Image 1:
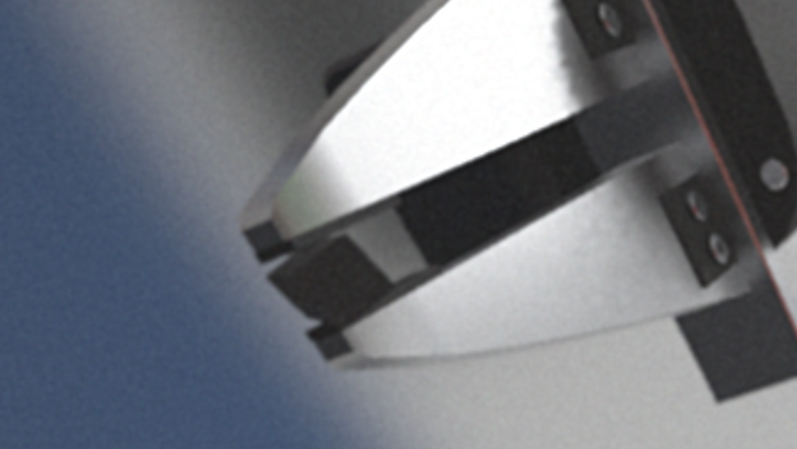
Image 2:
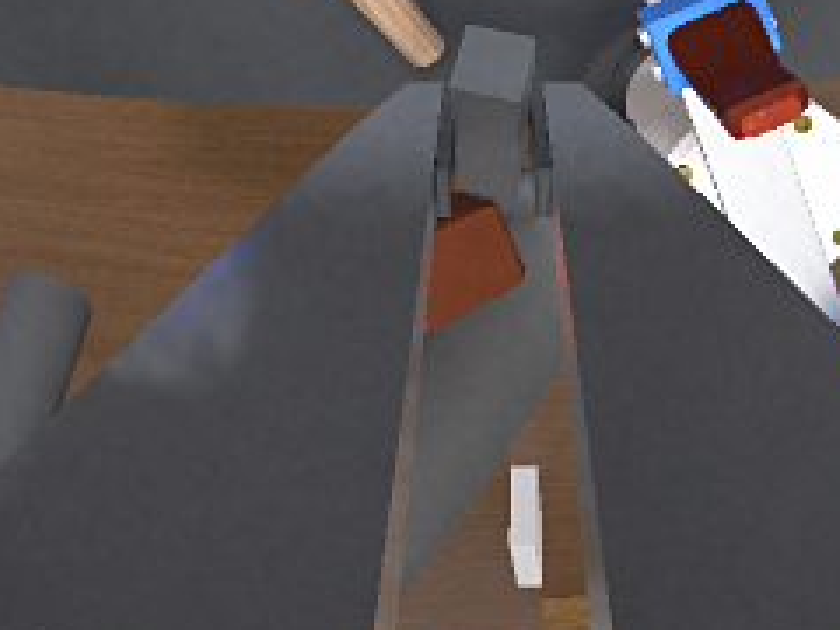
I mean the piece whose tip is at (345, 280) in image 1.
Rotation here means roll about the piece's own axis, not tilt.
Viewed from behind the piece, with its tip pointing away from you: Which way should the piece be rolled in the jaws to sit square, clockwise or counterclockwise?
Counterclockwise
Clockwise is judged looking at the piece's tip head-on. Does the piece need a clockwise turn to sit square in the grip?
Yes
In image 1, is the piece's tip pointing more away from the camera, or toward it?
Toward
